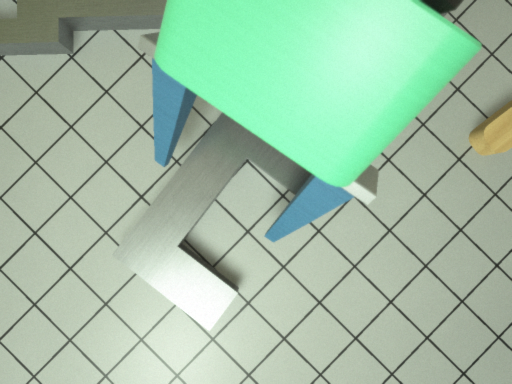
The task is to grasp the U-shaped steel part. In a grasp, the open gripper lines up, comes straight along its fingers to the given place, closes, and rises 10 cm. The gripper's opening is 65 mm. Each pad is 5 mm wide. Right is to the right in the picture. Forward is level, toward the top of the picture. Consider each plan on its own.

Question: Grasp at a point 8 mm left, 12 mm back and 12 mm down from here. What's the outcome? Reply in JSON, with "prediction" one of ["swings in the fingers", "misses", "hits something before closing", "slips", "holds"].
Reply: {"prediction": "holds"}

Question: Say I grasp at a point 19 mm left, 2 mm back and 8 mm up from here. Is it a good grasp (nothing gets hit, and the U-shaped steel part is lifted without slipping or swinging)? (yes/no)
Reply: no

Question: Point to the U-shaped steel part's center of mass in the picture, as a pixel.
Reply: (215, 202)

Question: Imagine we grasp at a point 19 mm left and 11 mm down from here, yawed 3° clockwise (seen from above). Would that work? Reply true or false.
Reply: true

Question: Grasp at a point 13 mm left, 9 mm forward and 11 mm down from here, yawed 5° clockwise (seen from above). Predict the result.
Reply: It's held firmly, and lifts cleanly.

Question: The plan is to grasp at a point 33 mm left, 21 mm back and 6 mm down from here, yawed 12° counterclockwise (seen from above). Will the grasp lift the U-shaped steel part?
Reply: No

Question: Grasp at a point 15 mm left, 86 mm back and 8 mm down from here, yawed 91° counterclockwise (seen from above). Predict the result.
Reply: A finger hits the U-shaped steel part on the way in.

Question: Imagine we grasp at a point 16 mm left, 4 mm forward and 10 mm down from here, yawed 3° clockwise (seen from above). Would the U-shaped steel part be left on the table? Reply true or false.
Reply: false

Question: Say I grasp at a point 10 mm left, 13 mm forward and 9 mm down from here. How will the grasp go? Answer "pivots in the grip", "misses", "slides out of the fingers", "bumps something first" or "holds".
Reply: holds

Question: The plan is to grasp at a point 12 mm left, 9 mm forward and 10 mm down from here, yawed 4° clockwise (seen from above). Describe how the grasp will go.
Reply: It's held firmly, and lifts cleanly.
